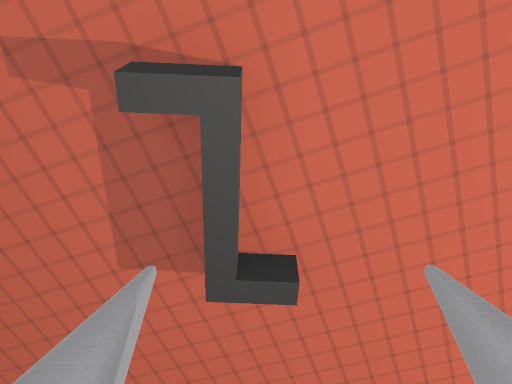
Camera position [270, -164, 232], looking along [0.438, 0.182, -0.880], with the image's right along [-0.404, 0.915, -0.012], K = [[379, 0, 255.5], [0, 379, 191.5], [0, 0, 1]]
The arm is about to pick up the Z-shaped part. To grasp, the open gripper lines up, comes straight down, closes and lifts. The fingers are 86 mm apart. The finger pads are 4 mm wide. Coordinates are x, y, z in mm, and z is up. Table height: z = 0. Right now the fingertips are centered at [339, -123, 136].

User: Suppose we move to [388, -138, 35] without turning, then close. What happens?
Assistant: The fingers miss it, and close on air.
